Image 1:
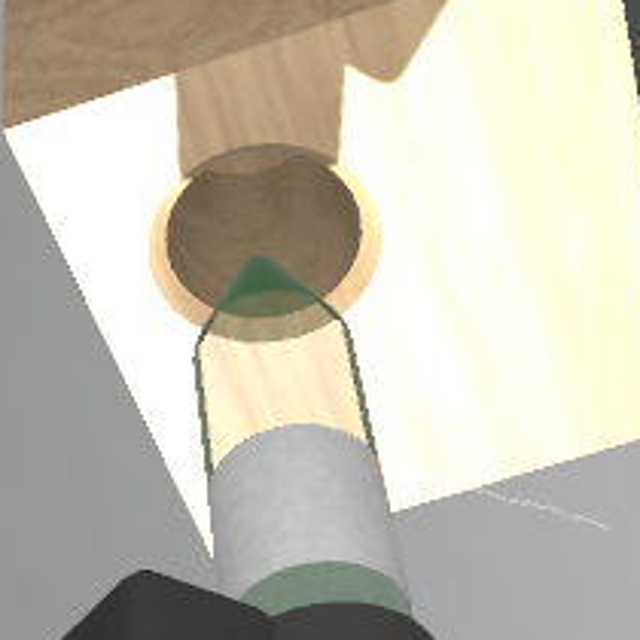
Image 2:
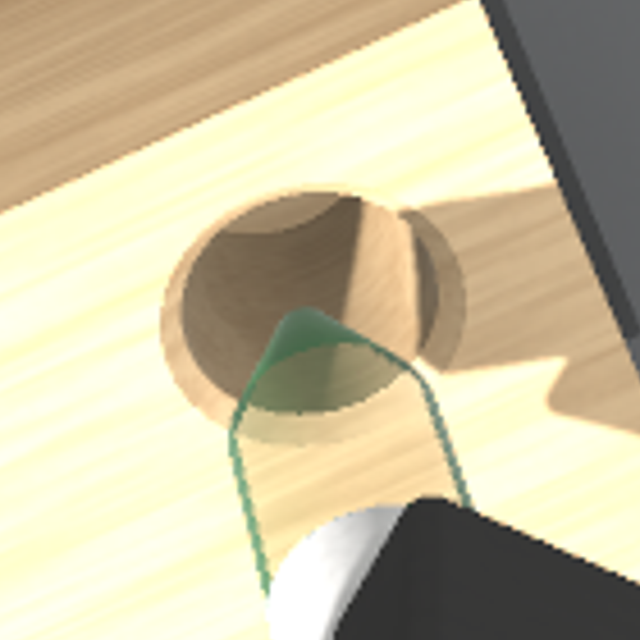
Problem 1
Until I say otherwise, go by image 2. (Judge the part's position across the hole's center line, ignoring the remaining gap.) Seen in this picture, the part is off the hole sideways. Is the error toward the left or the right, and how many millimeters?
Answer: Toward the left, 1 mm
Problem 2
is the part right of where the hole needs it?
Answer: no
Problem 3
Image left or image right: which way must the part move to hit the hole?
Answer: Image right
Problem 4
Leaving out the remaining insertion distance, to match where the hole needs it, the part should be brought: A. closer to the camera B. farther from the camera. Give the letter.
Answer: B
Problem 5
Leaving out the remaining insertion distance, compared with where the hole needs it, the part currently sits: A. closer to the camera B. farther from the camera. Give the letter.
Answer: A
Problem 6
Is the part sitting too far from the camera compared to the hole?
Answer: No
